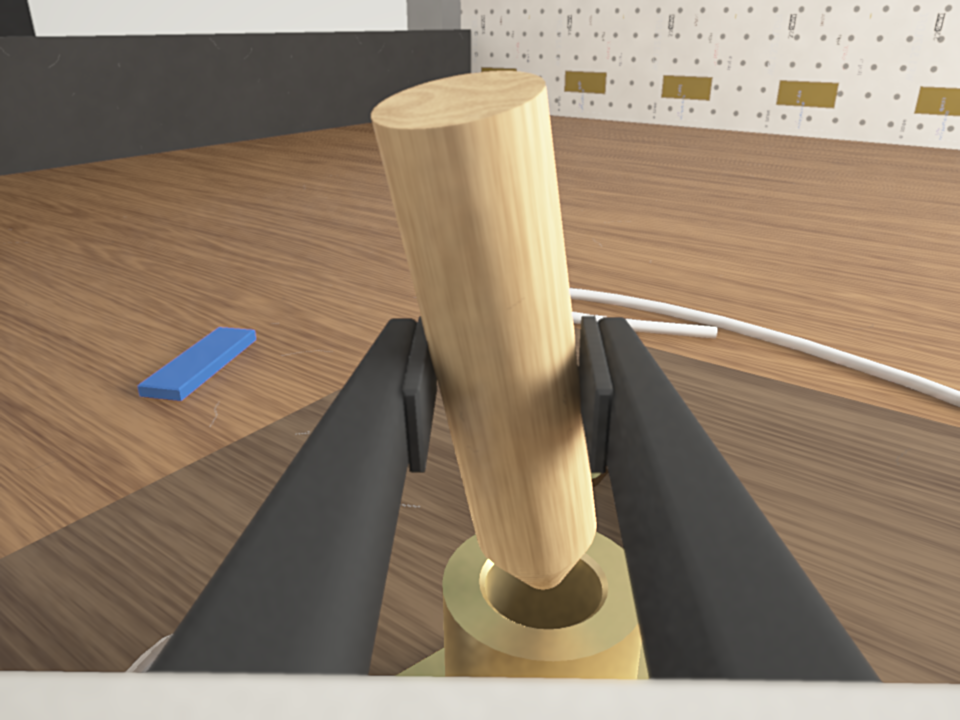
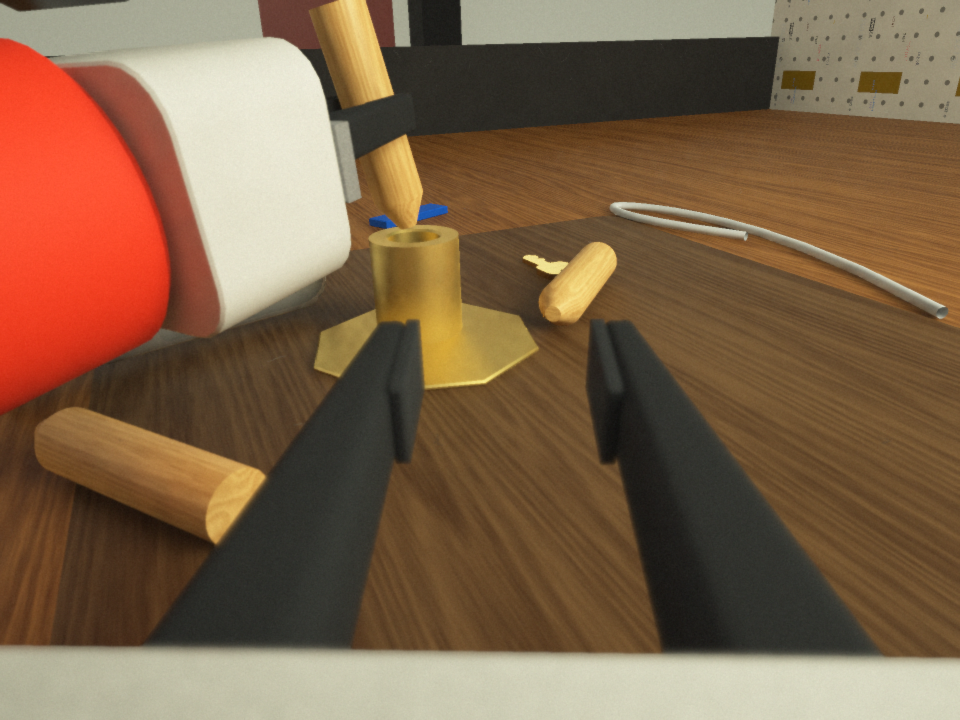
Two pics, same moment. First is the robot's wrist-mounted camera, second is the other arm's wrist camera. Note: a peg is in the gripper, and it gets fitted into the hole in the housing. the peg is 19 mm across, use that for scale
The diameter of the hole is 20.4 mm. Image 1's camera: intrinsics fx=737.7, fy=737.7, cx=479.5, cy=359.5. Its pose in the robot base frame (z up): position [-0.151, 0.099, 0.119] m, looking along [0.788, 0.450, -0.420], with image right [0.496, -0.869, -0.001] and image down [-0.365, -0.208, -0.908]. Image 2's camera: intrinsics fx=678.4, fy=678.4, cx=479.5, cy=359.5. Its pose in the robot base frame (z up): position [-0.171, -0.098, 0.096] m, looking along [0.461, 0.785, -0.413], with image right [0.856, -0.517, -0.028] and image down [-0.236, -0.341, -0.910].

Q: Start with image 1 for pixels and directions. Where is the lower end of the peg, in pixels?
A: (544, 572)
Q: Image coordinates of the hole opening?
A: (543, 581)
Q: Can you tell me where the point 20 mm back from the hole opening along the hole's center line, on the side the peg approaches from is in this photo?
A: (547, 484)
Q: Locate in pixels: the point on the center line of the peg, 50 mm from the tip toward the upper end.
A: (498, 321)
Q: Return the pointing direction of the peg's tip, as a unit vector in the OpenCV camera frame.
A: [0.17, 0.81, 0.56]
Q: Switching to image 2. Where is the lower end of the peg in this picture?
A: (408, 225)
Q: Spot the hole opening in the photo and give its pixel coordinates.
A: (413, 235)
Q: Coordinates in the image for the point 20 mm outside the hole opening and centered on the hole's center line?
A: (410, 183)
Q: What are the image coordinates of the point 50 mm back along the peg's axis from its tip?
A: (364, 91)
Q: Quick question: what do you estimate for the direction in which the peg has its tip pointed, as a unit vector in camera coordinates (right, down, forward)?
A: [0.25, 0.85, 0.46]
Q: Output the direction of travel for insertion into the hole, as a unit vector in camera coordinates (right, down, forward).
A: [0.03, 0.91, 0.41]
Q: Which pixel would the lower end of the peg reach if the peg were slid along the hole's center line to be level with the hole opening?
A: (408, 237)
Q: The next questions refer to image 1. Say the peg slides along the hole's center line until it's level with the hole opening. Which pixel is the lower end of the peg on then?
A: (543, 593)
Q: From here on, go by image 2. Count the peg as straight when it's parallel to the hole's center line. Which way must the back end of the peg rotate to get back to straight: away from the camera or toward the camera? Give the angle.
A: Away from the camera, 2°
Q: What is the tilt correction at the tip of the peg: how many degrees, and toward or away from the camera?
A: 2° toward the camera
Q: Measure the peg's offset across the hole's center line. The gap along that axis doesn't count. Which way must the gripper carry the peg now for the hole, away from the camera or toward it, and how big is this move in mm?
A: Away from the camera, 2.2 mm.
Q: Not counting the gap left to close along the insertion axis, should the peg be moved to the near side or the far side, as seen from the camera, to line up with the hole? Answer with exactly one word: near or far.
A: far
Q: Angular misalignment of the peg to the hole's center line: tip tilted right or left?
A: right
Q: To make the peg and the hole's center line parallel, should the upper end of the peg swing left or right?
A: right
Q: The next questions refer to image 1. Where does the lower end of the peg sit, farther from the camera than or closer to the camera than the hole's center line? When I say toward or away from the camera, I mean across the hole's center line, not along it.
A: closer
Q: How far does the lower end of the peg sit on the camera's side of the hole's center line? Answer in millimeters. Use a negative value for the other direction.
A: 2.9
